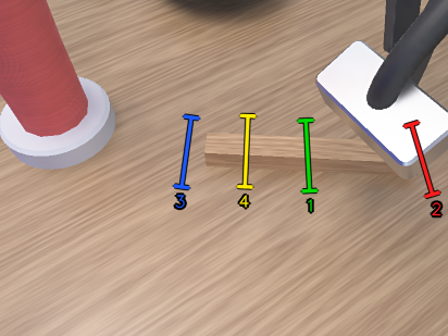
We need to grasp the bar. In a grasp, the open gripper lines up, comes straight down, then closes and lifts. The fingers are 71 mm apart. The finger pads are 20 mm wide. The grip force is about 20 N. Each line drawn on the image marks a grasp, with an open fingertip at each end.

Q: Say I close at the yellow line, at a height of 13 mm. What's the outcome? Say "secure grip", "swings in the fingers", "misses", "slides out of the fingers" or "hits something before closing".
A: secure grip
